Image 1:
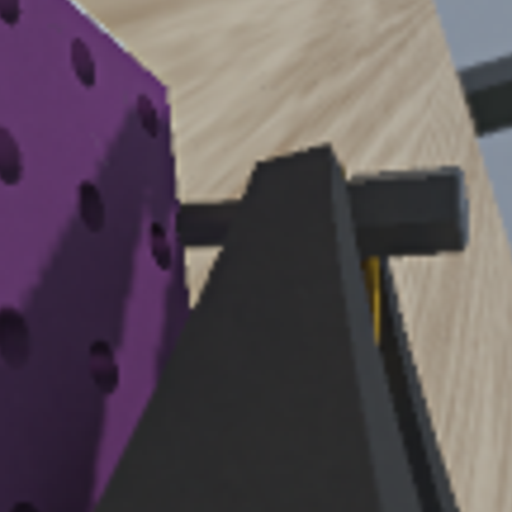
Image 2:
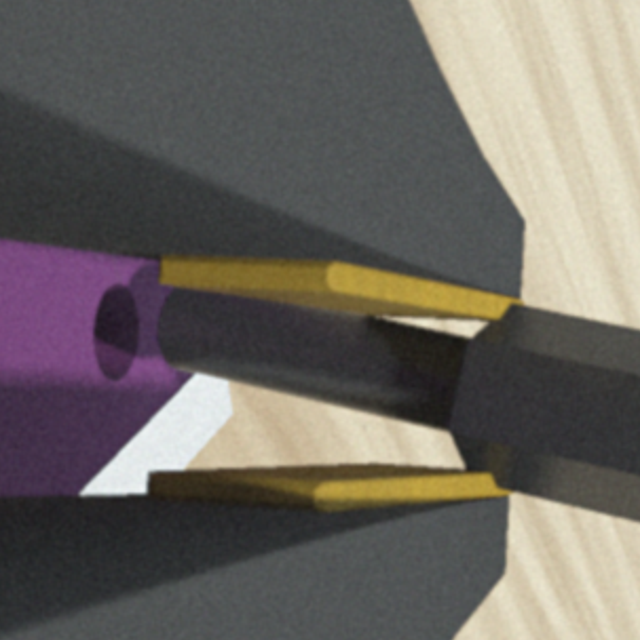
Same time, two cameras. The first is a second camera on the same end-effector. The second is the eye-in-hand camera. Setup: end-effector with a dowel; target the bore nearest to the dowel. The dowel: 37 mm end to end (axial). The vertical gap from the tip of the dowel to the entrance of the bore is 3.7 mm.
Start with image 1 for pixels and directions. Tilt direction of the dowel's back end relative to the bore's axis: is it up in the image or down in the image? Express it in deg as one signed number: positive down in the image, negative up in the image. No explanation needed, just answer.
11
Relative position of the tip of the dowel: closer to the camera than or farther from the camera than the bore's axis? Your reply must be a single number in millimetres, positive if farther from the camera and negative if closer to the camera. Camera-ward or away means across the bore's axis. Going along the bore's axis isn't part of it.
0.7
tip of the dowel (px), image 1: [183, 225]
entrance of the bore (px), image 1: [160, 246]
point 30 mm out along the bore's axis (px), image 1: [376, 190]
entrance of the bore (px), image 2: [116, 332]
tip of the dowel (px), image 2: [181, 321]
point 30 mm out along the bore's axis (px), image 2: [557, 354]
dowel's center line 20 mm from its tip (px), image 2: [450, 382]
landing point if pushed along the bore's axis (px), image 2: [130, 319]
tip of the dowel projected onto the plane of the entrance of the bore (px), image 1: [158, 231]
